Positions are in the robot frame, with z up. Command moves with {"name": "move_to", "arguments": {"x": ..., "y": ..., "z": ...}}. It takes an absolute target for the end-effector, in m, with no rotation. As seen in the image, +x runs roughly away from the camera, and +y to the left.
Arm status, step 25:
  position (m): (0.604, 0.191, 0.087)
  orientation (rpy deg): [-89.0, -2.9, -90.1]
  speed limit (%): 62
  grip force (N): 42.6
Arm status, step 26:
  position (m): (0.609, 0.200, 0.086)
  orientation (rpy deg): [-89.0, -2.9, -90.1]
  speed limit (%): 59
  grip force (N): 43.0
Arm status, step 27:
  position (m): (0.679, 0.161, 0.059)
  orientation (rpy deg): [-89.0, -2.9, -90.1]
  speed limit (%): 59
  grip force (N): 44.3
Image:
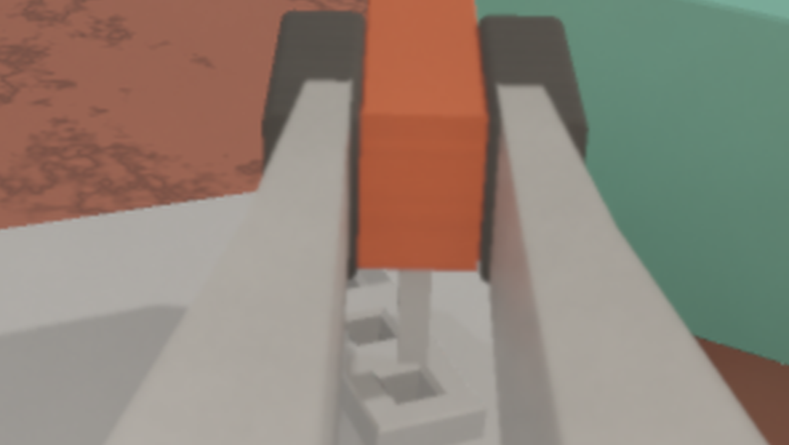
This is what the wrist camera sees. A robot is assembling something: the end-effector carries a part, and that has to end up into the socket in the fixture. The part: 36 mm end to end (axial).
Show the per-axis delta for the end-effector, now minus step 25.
(0.075, -0.030, -0.028)
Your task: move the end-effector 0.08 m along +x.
{"name": "move_to", "arguments": {"x": 0.759, "y": 0.161, "z": 0.059}}
